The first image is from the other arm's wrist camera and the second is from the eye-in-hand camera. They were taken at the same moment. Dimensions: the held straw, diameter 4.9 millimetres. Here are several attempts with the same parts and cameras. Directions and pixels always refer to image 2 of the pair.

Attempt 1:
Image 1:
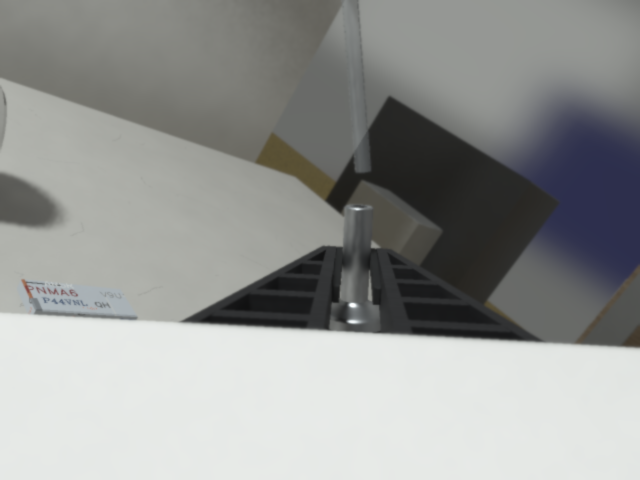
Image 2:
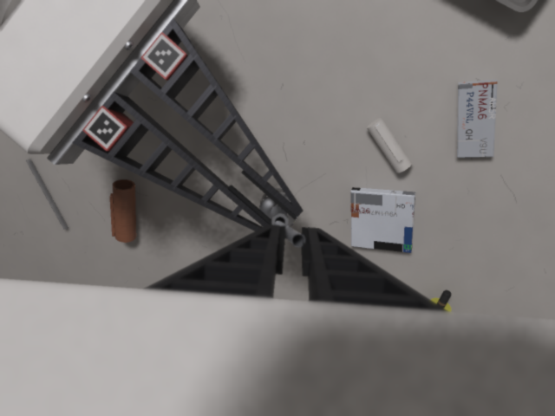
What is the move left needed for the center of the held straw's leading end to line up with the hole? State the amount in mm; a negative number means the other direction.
-1.1
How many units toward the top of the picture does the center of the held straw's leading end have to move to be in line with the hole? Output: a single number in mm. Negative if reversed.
-0.1
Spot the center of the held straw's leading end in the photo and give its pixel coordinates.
(278, 225)
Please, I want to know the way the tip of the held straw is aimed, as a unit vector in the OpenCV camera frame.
[-0.09, -0.06, 0.99]

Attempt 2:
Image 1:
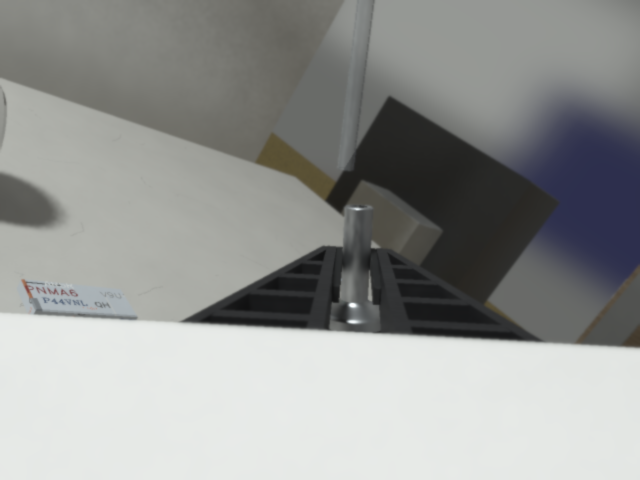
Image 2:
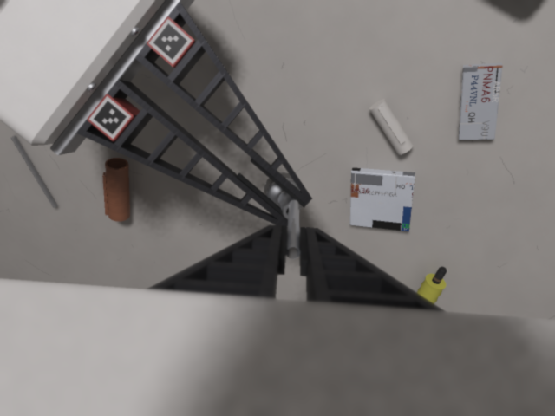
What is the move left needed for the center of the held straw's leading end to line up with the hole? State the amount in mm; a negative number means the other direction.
0.0
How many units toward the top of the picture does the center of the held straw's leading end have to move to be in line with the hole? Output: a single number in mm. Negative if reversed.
-6.5
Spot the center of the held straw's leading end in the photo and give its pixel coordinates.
(293, 204)
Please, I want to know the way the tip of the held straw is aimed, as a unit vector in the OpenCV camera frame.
[0.04, -0.26, 0.97]

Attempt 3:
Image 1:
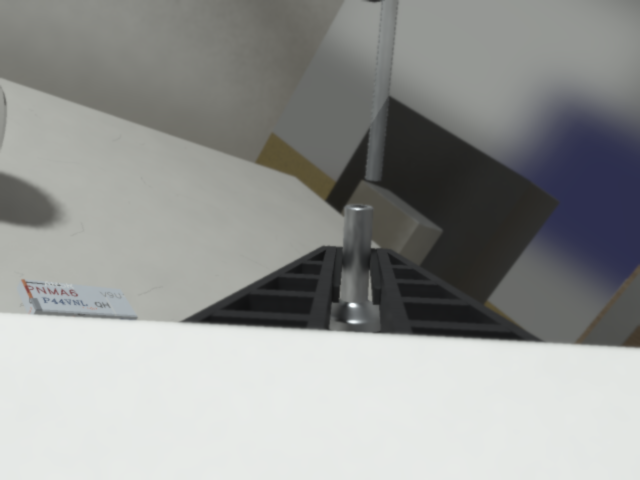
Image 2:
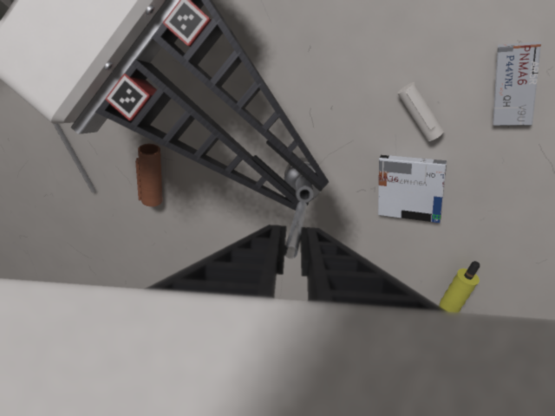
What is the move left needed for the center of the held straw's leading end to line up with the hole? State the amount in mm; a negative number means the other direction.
-1.5
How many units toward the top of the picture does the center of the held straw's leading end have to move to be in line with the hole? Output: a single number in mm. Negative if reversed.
4.1
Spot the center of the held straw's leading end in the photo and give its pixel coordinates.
(302, 206)
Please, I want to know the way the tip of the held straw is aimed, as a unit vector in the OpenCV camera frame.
[0.10, -0.25, 0.96]

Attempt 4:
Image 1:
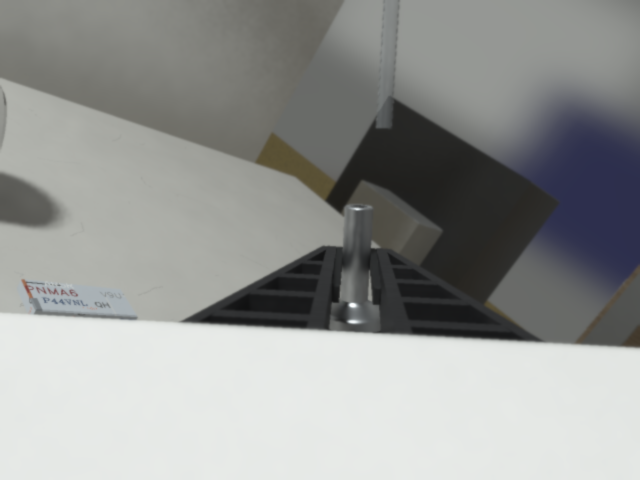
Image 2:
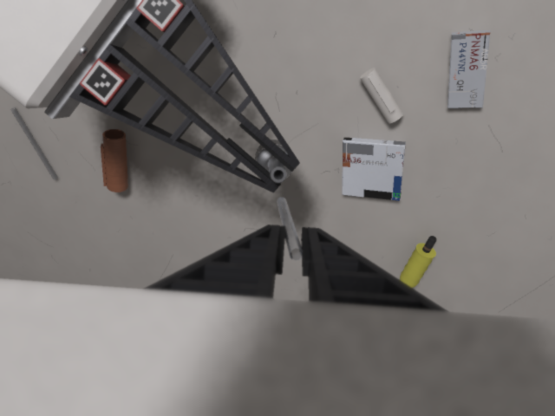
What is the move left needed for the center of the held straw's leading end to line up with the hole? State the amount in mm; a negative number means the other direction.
0.0
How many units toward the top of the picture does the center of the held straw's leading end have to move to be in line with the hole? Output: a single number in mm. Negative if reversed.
8.9
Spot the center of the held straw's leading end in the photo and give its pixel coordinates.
(281, 201)
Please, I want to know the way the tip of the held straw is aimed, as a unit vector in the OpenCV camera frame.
[-0.06, -0.28, 0.96]
